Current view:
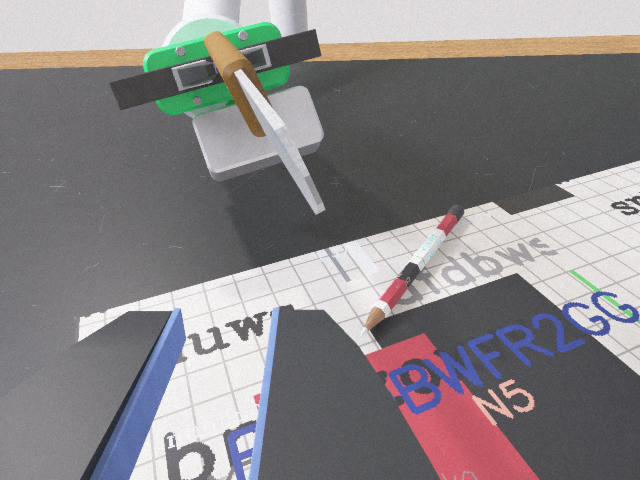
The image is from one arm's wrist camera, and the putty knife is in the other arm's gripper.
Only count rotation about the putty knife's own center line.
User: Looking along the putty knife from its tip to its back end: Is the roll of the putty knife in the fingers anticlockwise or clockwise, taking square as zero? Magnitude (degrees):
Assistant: anticlockwise, 12 degrees
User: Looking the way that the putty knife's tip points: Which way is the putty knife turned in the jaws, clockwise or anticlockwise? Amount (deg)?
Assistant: clockwise, 12 degrees
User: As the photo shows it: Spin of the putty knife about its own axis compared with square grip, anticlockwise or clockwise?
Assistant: anticlockwise
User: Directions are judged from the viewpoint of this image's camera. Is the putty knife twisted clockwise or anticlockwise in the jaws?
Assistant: anticlockwise
